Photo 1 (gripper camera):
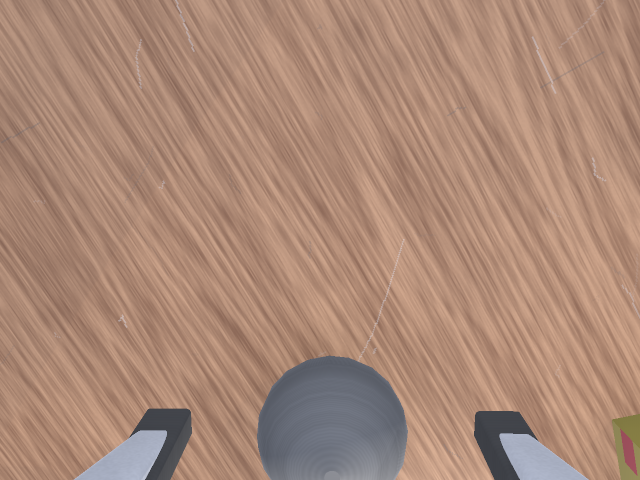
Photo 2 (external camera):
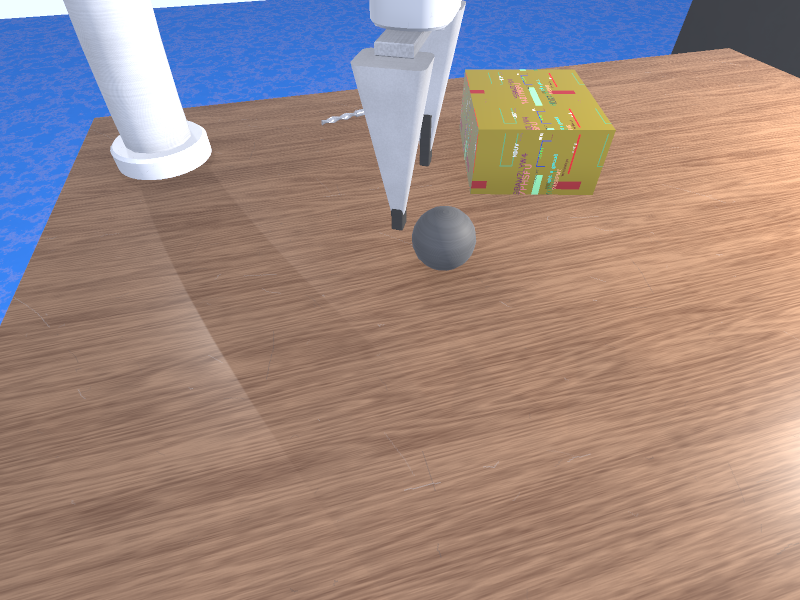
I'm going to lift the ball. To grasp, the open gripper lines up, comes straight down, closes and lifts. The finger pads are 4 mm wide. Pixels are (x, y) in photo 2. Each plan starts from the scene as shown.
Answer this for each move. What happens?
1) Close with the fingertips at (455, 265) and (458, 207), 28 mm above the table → It's held firmly, and lifts cleanly.
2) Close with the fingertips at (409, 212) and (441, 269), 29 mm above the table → It slips out of the fingers as they lift.
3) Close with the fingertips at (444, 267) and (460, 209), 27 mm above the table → It's held firmly, and lifts cleanly.
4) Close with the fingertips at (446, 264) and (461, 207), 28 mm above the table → It's held firmly, and lifts cleanly.
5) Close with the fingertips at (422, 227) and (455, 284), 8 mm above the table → It's held firmly, and lifts cleanly.
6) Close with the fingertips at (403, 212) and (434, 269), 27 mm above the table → It slips out as the fingers close.
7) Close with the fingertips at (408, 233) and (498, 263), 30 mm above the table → It slips out as the fingers close.
